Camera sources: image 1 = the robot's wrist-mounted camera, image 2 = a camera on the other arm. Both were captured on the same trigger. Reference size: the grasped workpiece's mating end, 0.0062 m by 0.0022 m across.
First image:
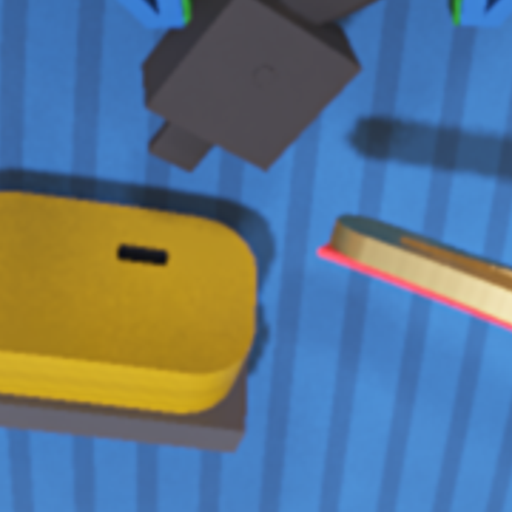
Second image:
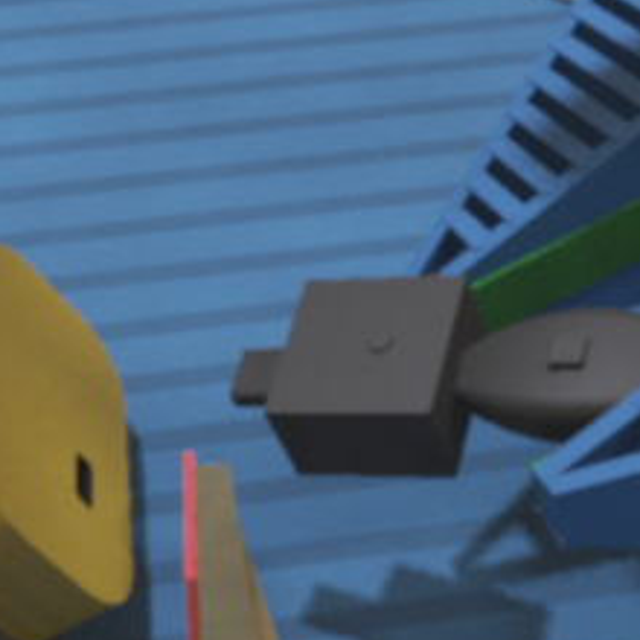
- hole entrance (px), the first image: x=142, y=255
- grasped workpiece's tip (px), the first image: x=169, y=158
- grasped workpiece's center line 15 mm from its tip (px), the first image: x=248, y=63
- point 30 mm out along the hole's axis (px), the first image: x=185, y=94
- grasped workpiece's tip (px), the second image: x=240, y=377
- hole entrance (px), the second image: x=84, y=480
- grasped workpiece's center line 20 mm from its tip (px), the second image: x=430, y=376
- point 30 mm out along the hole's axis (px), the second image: x=324, y=346
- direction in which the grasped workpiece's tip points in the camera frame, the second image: [-0.89, -0.05, 0.46]
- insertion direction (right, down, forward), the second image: [-0.81, 0.42, 0.40]
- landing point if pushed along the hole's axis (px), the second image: x=74, y=471
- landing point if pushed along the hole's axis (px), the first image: x=141, y=264

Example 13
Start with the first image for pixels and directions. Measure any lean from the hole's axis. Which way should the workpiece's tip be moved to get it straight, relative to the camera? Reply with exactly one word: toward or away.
away

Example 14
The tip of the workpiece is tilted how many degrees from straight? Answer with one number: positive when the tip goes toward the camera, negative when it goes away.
+18.2°

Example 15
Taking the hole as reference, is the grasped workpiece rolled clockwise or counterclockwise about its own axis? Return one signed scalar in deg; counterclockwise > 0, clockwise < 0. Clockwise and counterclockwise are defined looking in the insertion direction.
+3.5

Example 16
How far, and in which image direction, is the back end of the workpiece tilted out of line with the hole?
21.4° to the right

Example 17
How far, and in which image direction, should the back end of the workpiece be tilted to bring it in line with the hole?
21.4° to the left

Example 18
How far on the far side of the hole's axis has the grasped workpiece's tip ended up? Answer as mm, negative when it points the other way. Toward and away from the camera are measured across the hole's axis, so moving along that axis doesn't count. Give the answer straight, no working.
-2

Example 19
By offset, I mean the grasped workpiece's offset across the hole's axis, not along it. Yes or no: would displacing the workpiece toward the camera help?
No

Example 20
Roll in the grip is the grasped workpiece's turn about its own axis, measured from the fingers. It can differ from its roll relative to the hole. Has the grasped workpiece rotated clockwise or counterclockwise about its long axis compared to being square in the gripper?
counterclockwise
